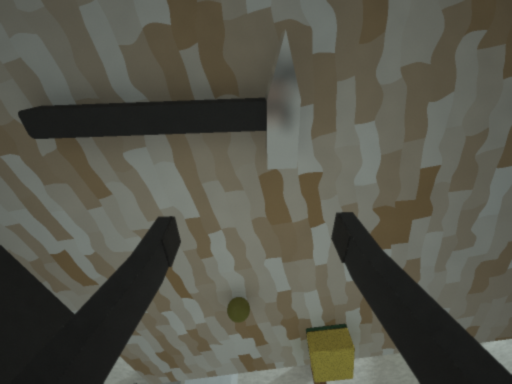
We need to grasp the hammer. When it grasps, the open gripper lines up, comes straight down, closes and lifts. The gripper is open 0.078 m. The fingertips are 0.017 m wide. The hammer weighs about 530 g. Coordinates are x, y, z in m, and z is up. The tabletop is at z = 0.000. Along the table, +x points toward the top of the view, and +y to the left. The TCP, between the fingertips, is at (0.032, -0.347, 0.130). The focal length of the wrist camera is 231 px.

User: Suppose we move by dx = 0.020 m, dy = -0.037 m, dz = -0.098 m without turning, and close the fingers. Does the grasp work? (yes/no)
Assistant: no

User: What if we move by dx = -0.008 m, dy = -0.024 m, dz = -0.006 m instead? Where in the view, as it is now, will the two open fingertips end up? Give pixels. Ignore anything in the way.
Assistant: (227, 233) and (370, 230)

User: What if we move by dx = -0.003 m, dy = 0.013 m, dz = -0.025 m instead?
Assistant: (168, 205) and (297, 202)
